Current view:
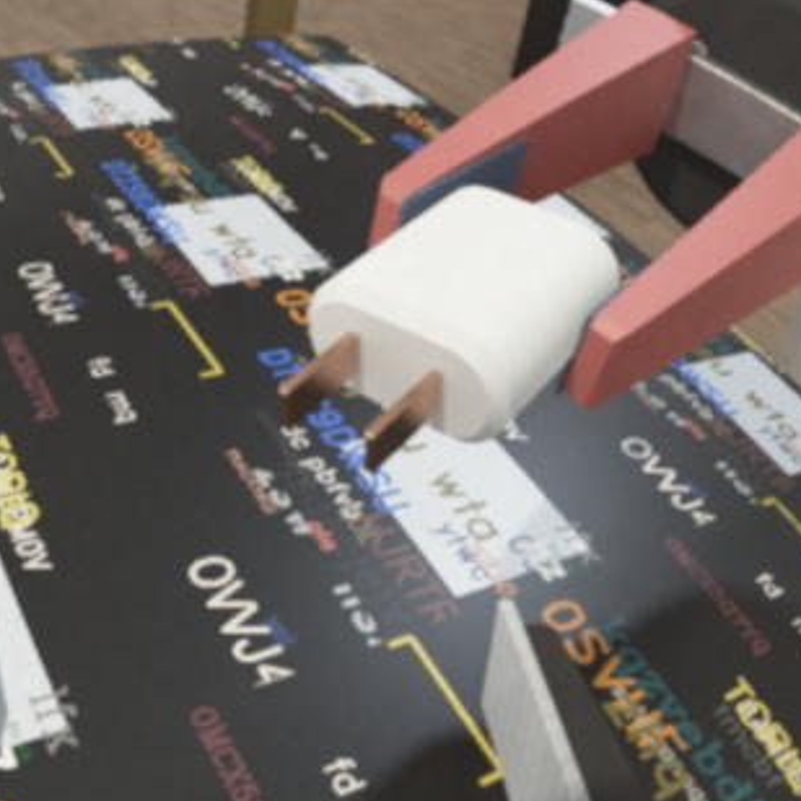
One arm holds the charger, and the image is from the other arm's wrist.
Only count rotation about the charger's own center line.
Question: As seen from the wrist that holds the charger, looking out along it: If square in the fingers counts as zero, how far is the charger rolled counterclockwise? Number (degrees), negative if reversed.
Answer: -9
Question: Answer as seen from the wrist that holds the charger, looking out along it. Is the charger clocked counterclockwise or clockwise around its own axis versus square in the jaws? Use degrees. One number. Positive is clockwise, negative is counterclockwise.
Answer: 9
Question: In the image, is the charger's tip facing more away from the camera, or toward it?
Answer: Toward
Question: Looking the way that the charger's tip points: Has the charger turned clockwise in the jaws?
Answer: Yes
